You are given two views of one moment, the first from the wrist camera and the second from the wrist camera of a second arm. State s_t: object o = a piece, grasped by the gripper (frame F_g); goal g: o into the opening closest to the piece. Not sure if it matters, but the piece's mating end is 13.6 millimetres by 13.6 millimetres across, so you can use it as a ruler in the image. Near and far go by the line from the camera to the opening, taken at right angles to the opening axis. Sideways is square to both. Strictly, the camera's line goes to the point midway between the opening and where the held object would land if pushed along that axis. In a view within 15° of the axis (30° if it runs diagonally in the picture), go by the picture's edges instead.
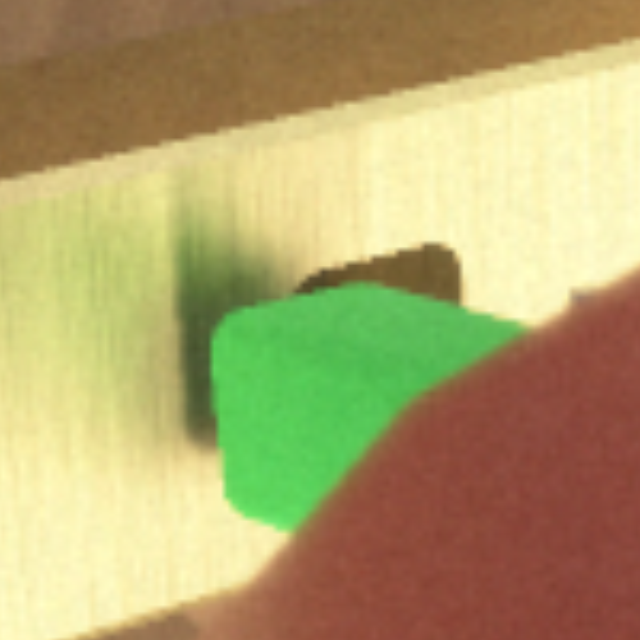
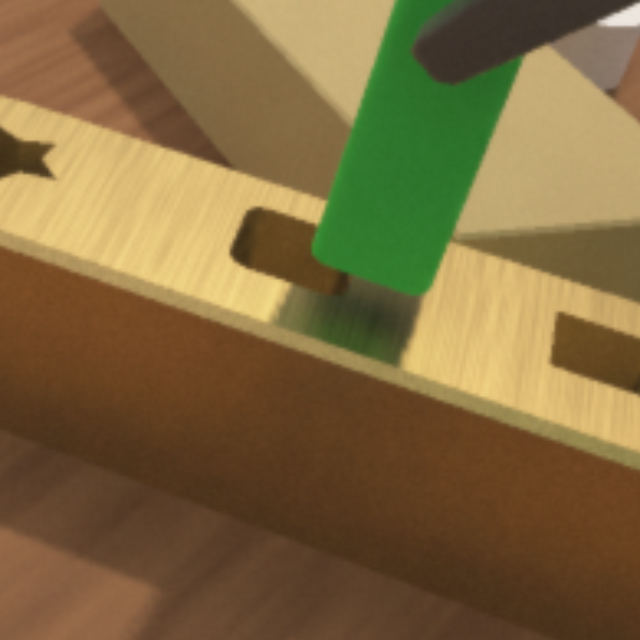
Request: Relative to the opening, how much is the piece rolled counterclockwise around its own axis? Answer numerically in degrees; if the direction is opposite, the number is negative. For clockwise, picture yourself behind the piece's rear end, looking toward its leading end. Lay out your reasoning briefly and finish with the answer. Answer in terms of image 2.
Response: Across its leading end, its midline runs from (320, 224) to (438, 265)
Matched to the opening, that would run from (320, 225) to (438, 264)
So it's rolled about 2° clockwise
=> -2
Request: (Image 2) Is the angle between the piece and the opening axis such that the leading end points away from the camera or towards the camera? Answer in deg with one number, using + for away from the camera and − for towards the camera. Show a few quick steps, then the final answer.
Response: If it were straight, the piece would be seen about 59° from end-on
It's seen about 53° from end-on
Its rear end leans 59 - 53 = 6° towards the camera, so its leading end points away from the camera
=> 6
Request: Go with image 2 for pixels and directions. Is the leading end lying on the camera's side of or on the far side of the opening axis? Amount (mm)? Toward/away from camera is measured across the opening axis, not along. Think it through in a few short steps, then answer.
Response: Image 2: leading end at (378, 245), opening at (295, 250)
Image 1: leading end at (308, 400), opening at (379, 357)
Let g be the gap along the axis, d the offset away from image 2's camera, and s the offset to the right in image 2
s ≈ 8.6 mm
In image 2 it looks 3.5 mm out along the axis: 0.84 g + 0.54 d - 0.01 s = 3.5
In image 1 it looks 4.3 mm across the axis (down is positive): 0.85 d + 0.52 s = 4.3
Solving: g = 4.4 mm, d = -0.2 mm
=> camera's side, 0.2 mm
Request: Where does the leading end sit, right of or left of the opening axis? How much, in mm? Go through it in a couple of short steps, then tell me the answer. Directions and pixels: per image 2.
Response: Leading end at (378, 245), opening at (295, 250)
Gap along the axis ≈ 4.4 mm
Pushed straight in, it lands at (367, 275)
Its miss has a component of 76.5 px right
Scale that way ≈ 8.95 px/mm
Offset = 76.5 / 8.95 = 8.5 mm
=> right, 8.5 mm
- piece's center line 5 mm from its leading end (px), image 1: (352, 414)
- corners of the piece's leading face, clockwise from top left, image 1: (206, 316), (388, 276), (404, 480), (226, 527)
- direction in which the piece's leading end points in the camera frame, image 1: [-0.58, -0.20, 0.79]
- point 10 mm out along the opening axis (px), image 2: (319, 179)
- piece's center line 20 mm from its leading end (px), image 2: (431, 103)
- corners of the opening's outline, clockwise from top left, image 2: (249, 202), (363, 240), (344, 301), (224, 260)
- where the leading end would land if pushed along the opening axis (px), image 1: (270, 383)
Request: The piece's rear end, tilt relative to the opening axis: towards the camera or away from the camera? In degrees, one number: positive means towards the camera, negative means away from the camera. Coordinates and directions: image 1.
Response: 3
